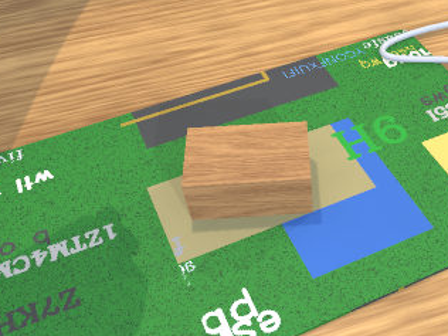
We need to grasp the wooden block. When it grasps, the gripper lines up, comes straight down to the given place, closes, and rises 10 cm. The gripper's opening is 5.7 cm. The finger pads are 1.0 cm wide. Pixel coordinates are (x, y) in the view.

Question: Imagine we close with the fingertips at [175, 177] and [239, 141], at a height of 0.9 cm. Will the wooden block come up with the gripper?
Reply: No
